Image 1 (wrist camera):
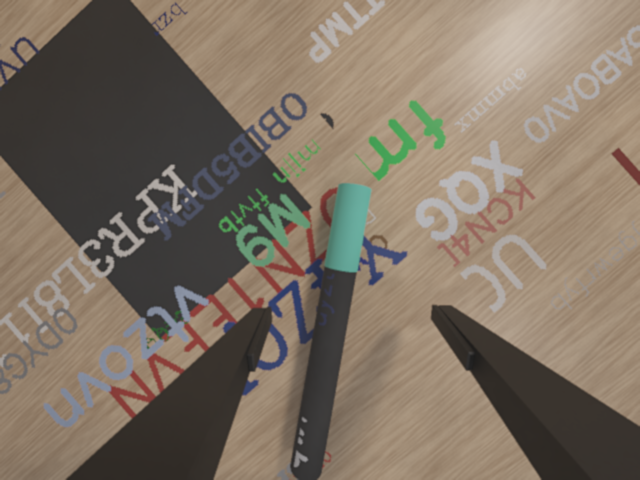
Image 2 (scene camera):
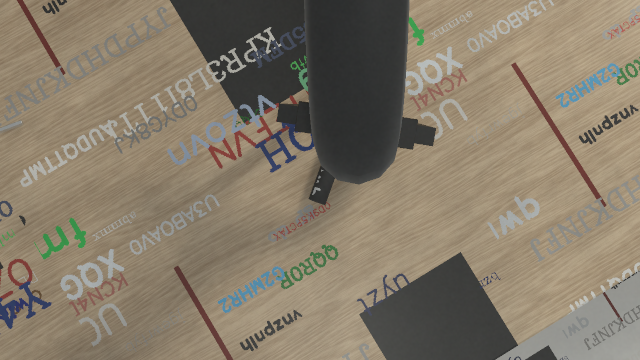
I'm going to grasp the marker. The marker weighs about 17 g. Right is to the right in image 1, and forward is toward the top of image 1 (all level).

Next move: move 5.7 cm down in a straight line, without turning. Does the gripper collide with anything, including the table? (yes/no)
yes
